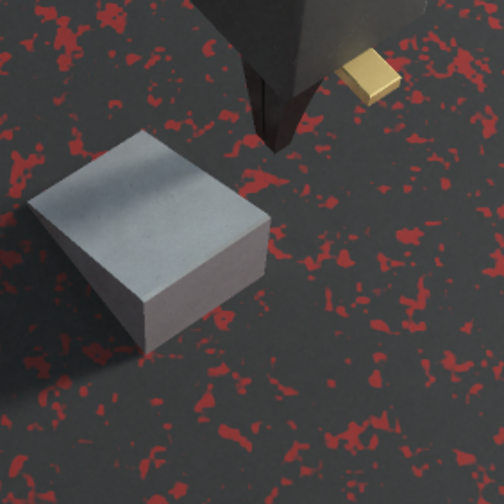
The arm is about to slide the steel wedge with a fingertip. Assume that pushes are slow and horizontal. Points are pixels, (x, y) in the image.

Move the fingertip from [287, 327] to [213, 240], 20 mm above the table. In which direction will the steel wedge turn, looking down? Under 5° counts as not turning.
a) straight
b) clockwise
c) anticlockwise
c
